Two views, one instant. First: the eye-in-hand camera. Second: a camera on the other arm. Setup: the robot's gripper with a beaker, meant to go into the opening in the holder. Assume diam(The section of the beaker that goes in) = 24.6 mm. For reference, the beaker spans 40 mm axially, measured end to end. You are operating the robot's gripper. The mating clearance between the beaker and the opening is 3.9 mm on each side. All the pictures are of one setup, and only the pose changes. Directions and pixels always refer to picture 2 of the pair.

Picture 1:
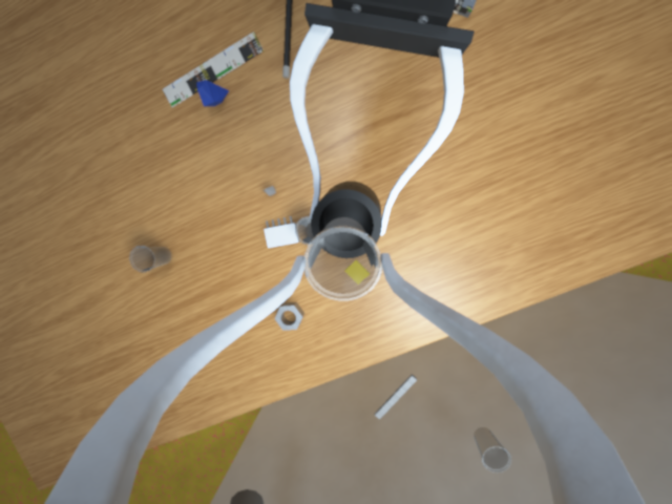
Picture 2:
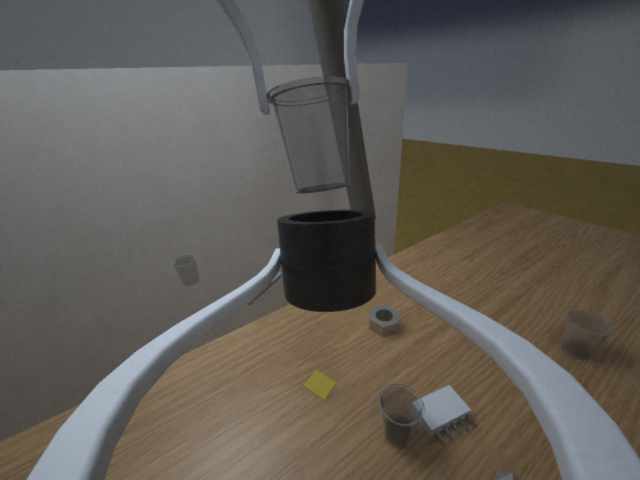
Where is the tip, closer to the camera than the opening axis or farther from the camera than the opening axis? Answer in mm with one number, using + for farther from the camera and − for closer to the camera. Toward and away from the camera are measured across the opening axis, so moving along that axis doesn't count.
4.4

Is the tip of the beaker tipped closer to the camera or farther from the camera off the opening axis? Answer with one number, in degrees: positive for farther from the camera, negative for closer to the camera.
3

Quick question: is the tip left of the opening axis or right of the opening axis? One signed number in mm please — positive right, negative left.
-0.6

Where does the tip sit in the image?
(322,188)

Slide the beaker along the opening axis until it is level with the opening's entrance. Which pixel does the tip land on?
(324,214)

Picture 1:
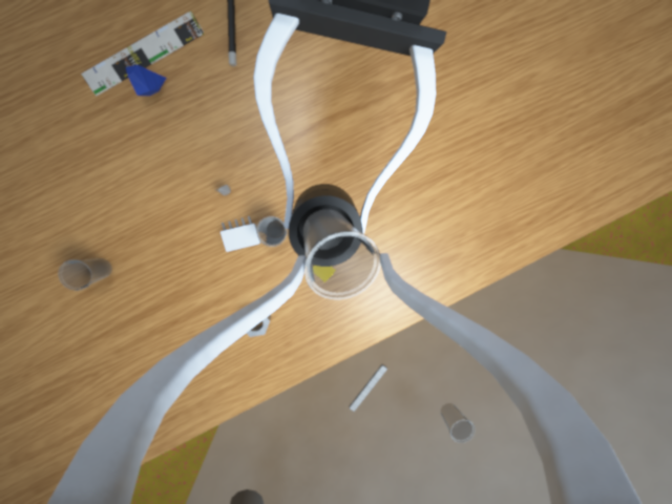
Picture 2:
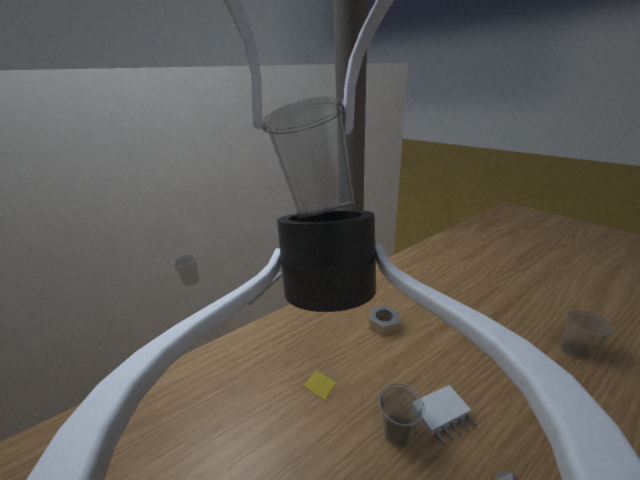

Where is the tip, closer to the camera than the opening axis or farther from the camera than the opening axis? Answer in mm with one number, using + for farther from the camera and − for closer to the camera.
-2.4

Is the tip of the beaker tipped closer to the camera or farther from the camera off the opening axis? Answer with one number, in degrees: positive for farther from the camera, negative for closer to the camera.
-4

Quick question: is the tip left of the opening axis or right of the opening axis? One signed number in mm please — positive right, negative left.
0.5

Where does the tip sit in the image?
(326,210)

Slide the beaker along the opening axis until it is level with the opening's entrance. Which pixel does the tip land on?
(326,216)
